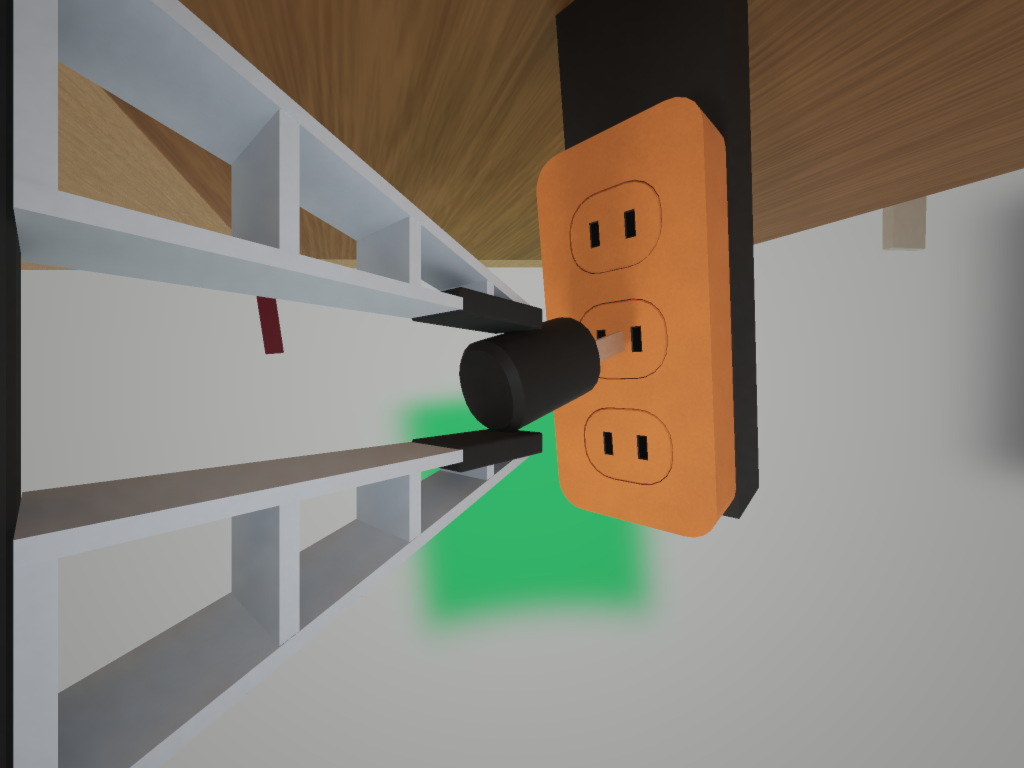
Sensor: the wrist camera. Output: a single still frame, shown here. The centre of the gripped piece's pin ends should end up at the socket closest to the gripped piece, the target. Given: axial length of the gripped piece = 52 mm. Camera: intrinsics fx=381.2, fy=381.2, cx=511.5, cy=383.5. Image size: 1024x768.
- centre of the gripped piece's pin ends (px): (605, 341)
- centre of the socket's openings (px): (618, 340)
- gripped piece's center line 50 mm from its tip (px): (491, 387)
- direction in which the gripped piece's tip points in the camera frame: [0.71, -0.30, 0.64]
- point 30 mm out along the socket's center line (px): (567, 346)
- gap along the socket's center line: 6.2 mm
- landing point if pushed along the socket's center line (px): (614, 340)
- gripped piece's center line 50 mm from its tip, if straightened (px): (498, 353)
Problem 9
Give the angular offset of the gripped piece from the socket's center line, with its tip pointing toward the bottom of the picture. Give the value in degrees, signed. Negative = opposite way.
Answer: -9
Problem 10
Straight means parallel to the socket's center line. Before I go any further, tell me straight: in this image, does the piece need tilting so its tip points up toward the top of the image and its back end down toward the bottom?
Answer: No
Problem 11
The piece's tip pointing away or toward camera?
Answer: toward
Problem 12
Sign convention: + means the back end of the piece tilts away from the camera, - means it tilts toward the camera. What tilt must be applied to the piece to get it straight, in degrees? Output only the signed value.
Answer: -5
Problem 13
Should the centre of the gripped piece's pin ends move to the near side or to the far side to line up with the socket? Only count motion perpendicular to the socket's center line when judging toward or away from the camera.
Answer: near side
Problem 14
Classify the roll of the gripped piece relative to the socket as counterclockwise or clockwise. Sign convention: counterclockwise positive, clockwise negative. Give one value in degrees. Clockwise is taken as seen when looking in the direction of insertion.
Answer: 0
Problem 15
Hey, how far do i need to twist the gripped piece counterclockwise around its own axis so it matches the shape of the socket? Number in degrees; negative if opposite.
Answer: 0
